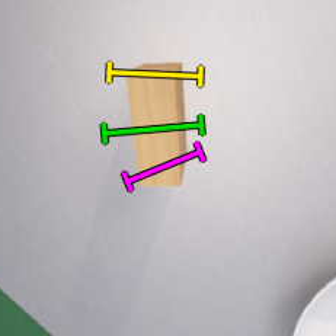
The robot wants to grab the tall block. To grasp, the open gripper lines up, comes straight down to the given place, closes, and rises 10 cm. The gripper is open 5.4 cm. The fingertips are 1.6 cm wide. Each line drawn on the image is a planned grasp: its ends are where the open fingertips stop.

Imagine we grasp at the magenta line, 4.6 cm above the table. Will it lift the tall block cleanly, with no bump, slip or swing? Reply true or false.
true
